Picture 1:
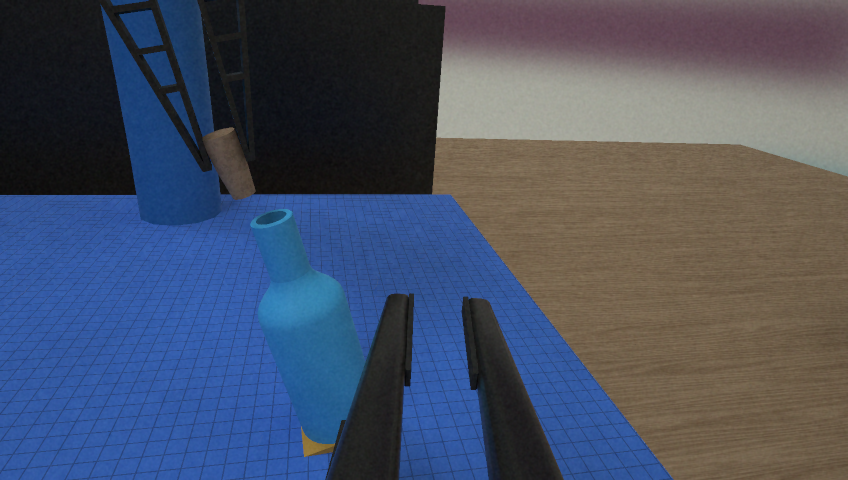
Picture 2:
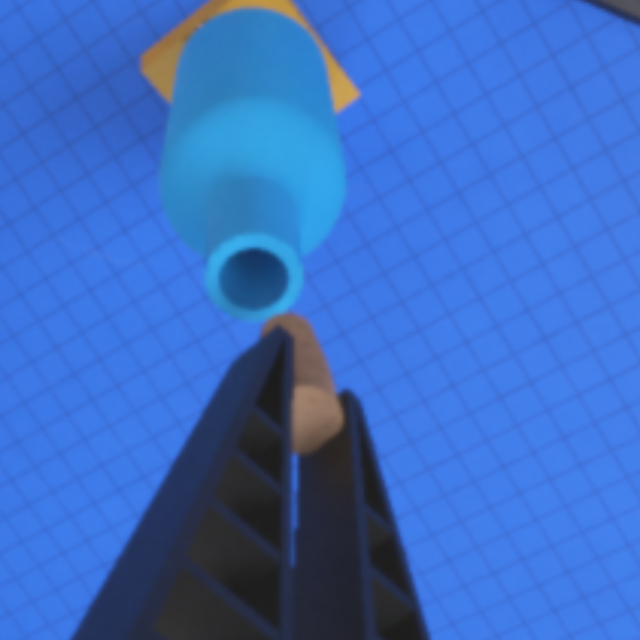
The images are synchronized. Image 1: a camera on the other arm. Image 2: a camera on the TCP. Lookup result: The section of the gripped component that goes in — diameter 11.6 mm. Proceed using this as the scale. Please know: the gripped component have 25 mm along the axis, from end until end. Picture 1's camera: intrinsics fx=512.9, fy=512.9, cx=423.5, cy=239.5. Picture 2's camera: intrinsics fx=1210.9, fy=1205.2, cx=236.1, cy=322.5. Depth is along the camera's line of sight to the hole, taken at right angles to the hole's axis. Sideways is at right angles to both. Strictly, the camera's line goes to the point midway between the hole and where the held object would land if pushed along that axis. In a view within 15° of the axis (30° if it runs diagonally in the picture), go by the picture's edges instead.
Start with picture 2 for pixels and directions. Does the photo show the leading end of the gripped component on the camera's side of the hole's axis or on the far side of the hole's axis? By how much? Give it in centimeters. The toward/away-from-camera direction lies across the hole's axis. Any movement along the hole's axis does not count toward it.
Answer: far side, 0.41 cm

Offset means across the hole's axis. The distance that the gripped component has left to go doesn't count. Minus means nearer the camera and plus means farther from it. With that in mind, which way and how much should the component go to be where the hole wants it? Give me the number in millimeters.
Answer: -4.1 mm

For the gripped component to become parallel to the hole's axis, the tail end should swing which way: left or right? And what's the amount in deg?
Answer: left, 3°

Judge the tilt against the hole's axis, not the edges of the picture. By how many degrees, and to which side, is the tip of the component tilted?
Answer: 3° to the left

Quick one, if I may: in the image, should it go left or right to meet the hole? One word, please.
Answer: left

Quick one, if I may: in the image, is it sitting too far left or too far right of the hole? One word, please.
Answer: right

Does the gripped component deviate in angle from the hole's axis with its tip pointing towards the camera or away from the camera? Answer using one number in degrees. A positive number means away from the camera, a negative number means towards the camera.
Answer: -1

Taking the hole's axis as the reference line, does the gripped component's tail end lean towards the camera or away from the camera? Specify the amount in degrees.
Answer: away, 1°
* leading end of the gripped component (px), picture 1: (244, 194)
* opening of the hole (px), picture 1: (271, 217)
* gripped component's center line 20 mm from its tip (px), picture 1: (222, 145)
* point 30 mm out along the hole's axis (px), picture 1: (246, 146)
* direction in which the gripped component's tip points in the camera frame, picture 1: [0.23, 0.85, 0.48]
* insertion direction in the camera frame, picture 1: [0.18, 0.88, 0.45]
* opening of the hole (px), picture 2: (253, 279)
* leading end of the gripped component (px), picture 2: (286, 335)
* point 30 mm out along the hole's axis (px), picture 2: (254, 369)
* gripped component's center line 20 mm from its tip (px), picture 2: (298, 403)
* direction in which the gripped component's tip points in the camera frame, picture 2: [-0.05, -0.51, 0.86]
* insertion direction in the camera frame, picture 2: [0.01, -0.49, 0.87]
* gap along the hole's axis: 1.27 cm
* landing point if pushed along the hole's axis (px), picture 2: (284, 299)
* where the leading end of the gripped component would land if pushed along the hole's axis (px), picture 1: (255, 223)

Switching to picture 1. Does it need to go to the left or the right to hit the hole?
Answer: right

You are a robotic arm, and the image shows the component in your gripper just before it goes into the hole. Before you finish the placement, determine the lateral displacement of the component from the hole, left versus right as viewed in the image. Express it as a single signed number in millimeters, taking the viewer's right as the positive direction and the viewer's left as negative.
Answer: -6.6 mm
